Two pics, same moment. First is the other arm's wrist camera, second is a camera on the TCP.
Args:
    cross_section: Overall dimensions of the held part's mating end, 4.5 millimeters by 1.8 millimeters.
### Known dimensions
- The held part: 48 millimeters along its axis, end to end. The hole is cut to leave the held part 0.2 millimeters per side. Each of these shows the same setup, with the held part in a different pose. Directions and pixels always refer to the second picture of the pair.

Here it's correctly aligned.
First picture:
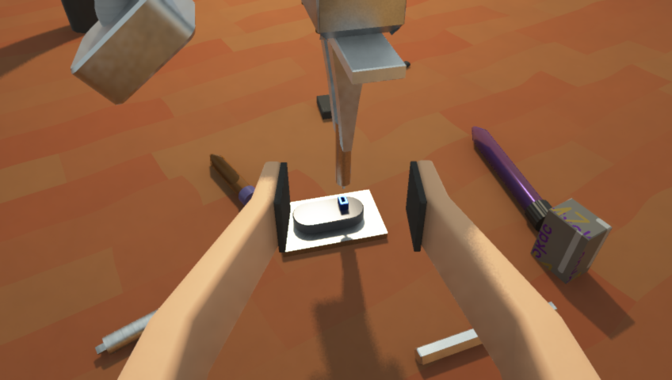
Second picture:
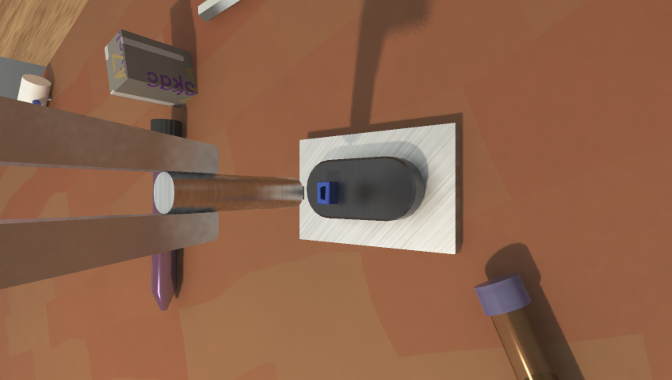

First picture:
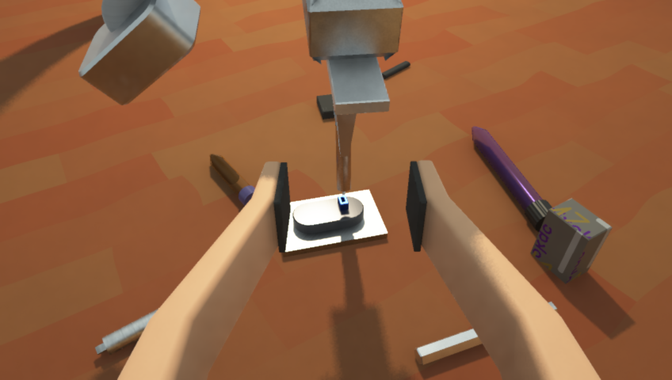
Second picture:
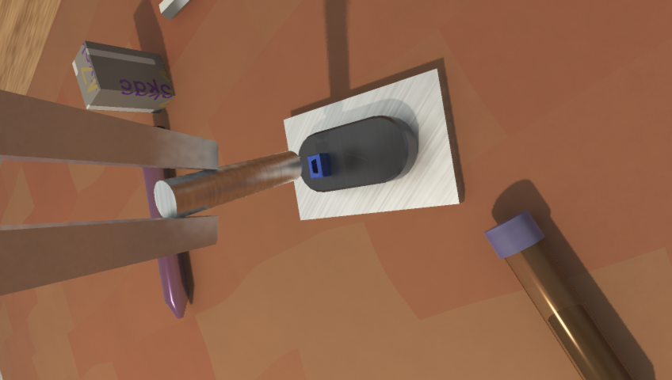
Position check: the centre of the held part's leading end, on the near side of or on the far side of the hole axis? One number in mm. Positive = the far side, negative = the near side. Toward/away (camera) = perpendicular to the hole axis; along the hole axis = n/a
0.3
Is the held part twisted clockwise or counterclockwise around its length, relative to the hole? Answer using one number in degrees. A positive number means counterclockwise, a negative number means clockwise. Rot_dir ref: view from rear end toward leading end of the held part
-19
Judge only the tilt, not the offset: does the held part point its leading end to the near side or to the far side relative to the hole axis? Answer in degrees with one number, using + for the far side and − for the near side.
0
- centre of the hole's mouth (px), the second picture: (314, 166)
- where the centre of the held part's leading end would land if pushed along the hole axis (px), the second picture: (313, 162)

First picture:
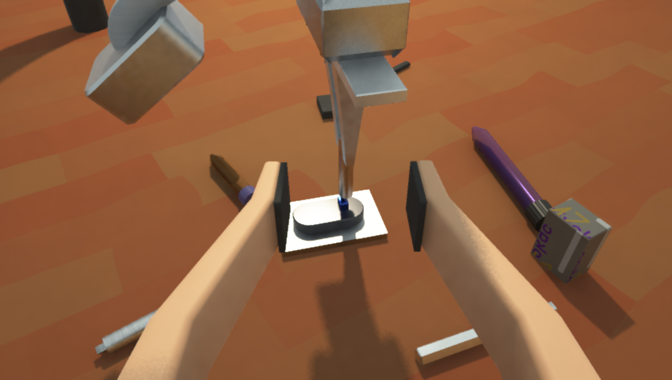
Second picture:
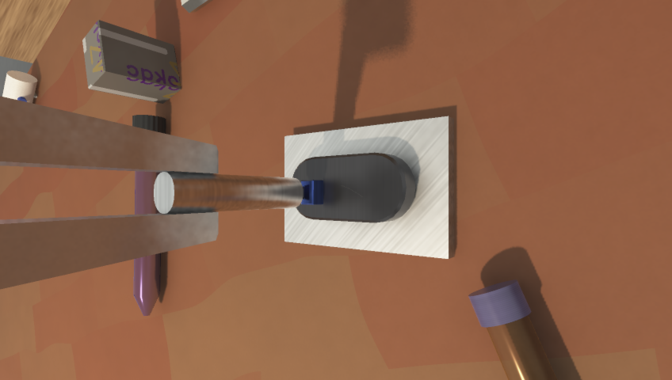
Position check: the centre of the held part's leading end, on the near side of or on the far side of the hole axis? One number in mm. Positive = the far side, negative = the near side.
1.7
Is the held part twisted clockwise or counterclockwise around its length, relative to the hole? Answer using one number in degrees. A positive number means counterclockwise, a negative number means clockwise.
0
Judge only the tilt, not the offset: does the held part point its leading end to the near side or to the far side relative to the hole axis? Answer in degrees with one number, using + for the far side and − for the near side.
0
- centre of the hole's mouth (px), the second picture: (306, 192)
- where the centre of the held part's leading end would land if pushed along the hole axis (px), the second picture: (302, 192)

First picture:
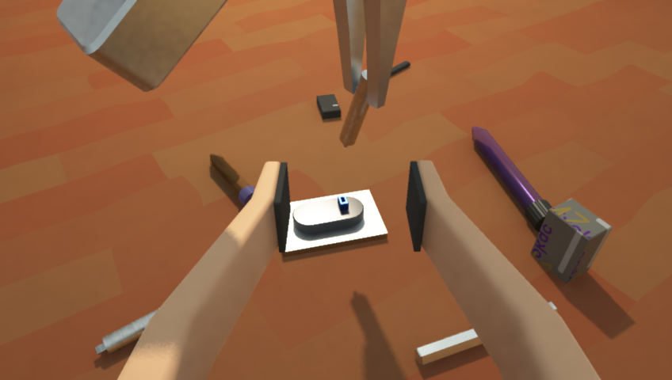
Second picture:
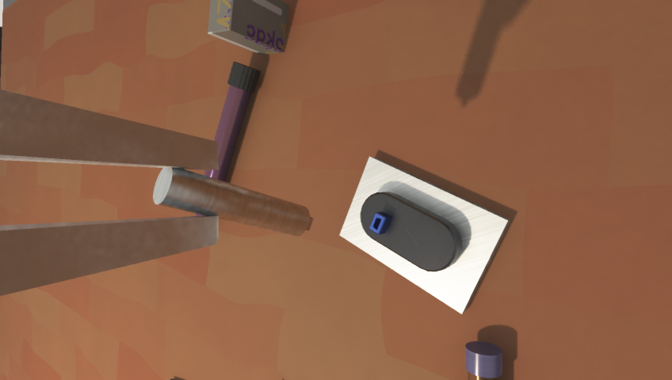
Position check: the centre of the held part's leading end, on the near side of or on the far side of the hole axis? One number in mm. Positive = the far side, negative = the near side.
-1.5
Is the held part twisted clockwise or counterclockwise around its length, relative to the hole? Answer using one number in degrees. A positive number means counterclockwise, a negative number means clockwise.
10
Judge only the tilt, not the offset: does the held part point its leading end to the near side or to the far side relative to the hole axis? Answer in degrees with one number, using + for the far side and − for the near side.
-5
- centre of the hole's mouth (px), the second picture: (376, 223)
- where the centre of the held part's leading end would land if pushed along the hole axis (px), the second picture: (379, 216)

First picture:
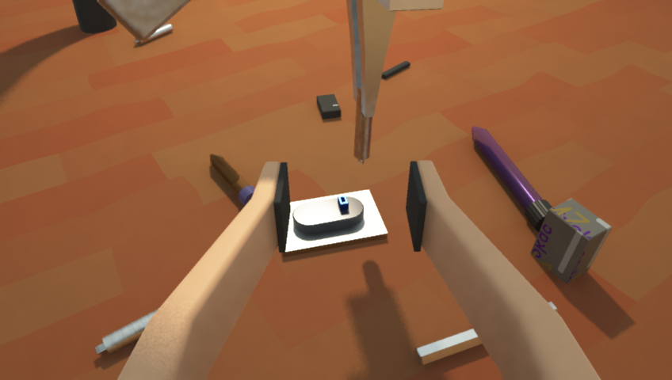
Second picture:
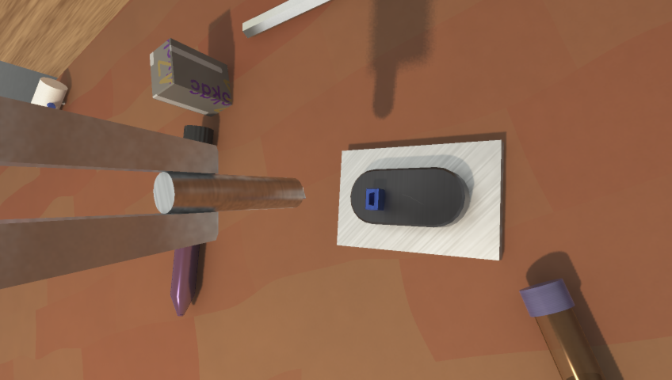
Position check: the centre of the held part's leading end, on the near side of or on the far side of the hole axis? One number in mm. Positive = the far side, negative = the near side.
11.0
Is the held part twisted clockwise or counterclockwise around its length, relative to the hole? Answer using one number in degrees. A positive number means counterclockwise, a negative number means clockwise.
20
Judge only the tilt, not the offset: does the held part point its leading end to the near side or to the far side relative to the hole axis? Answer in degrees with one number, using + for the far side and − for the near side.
-2
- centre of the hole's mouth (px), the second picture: (371, 198)
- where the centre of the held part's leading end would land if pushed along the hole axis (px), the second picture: (346, 199)
